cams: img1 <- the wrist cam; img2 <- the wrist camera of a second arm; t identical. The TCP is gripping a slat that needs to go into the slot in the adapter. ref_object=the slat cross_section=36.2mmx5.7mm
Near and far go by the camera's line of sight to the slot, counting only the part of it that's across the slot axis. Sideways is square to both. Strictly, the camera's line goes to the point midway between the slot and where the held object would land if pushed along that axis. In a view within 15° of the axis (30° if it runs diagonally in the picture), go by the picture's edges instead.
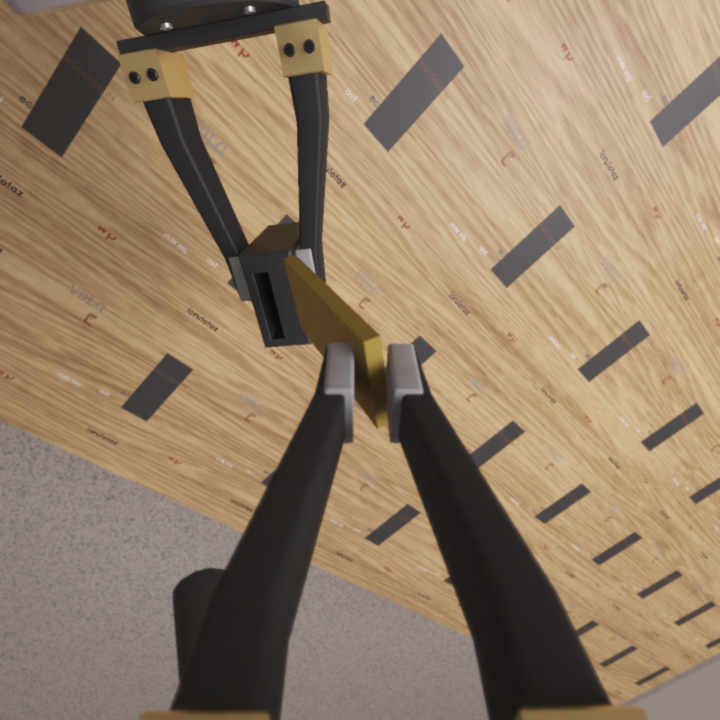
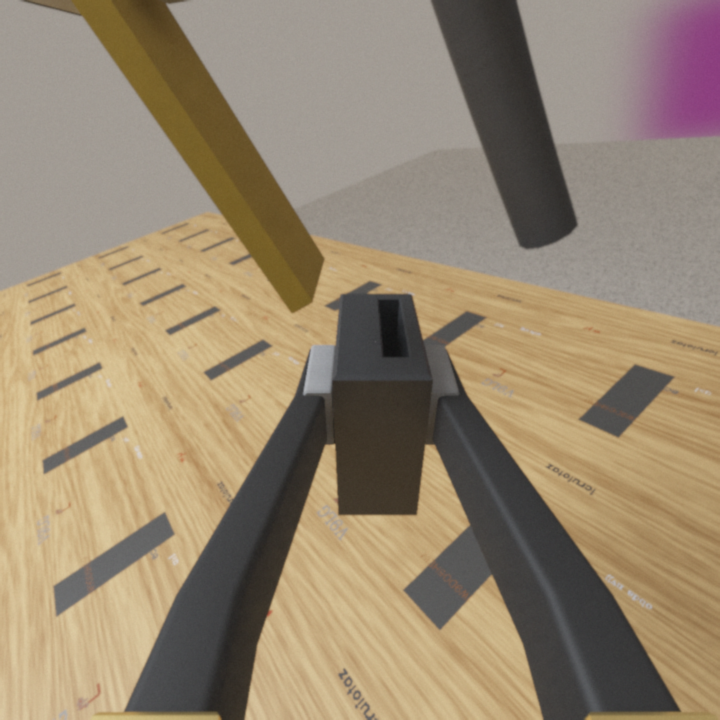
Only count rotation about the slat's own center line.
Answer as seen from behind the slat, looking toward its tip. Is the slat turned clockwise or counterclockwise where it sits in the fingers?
Counterclockwise
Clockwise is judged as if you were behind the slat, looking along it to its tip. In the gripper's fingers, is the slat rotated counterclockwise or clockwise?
Counterclockwise
